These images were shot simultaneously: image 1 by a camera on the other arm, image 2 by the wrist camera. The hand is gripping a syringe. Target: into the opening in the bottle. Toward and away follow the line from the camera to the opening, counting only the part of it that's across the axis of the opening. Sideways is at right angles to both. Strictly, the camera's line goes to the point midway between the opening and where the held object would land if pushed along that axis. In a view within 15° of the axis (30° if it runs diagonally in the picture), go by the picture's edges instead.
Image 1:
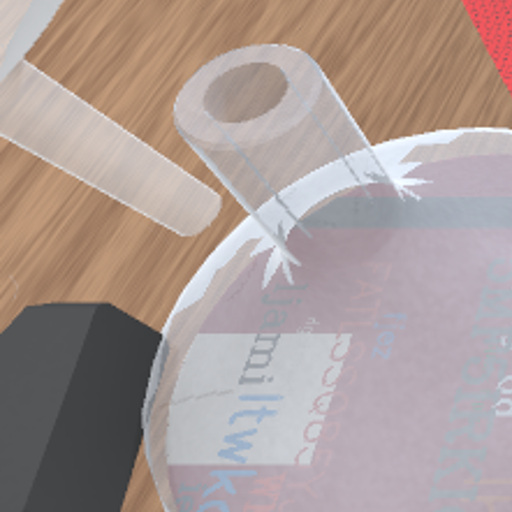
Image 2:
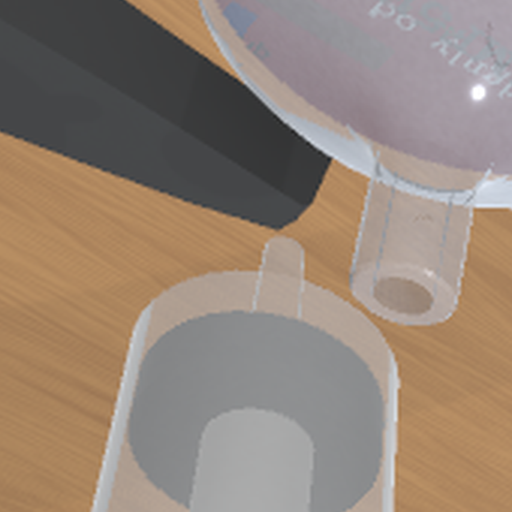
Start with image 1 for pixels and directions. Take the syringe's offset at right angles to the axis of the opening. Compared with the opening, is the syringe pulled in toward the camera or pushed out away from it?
Pulled in
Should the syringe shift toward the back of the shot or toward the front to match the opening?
Toward the back
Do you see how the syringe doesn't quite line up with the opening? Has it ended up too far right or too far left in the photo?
It's ended up too far left.
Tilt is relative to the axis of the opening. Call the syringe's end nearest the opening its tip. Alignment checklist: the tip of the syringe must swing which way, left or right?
left
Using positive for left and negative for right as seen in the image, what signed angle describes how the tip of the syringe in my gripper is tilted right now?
-14°
